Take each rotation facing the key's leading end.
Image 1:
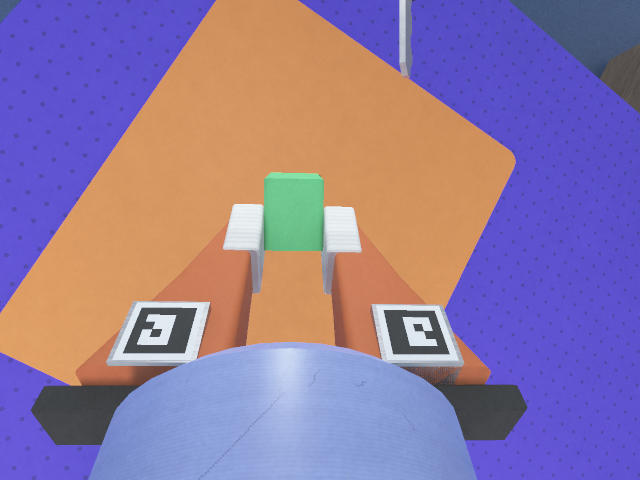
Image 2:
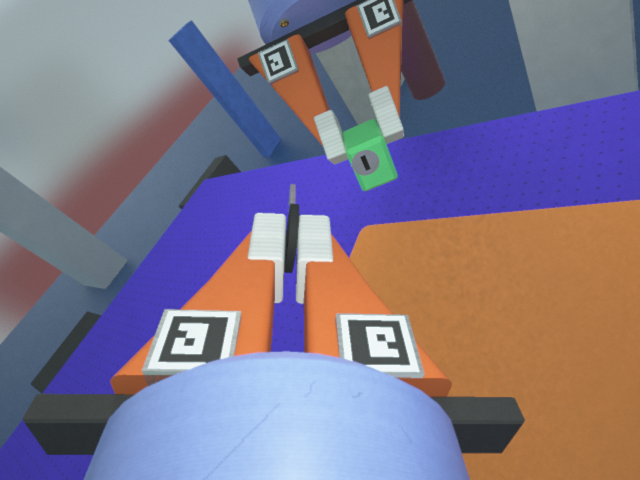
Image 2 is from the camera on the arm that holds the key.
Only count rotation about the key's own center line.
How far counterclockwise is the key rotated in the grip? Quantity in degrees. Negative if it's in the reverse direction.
5
